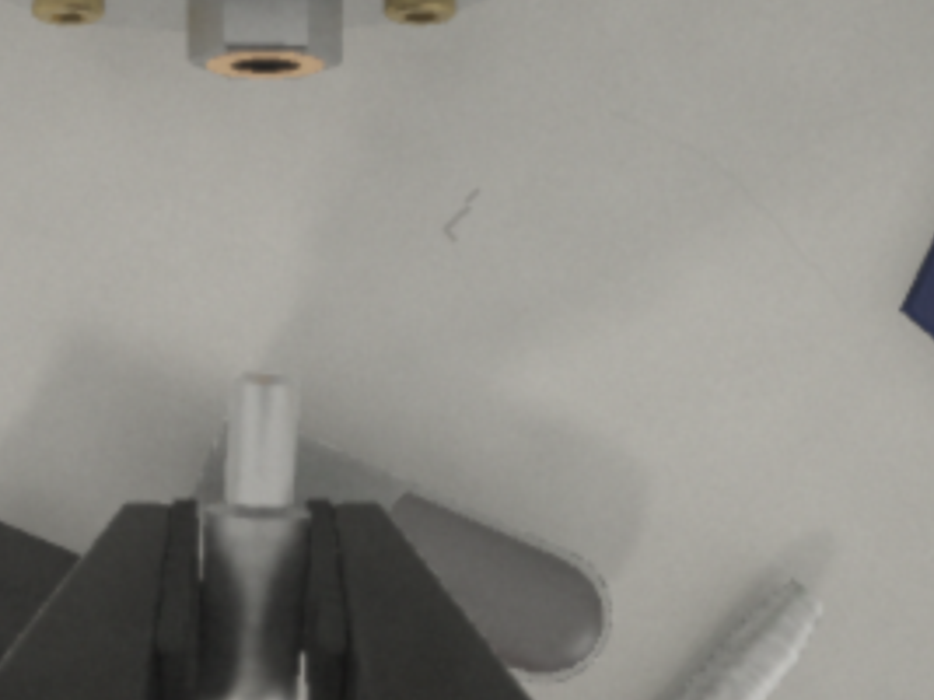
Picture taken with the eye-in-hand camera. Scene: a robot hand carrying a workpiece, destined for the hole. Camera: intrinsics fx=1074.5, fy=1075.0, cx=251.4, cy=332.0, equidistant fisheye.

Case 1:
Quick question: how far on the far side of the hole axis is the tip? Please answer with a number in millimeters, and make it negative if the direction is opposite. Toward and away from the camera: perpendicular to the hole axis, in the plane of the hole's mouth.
-1.4

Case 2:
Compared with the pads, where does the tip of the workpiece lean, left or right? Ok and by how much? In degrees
3.4 degrees right

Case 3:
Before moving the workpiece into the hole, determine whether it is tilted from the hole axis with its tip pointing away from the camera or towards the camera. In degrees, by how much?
1.8 degrees away

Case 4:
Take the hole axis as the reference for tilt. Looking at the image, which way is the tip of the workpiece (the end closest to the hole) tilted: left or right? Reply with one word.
right

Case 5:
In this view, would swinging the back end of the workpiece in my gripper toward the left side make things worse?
Yes
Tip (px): (266, 373)
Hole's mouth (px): (265, 65)
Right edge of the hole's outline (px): (301, 65)
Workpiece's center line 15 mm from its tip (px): (255, 559)
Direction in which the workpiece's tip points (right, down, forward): [0.06, -1.00, 0.01]
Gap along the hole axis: 24.9 mm
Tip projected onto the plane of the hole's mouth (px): (266, 61)
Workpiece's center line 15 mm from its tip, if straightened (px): (266, 558)
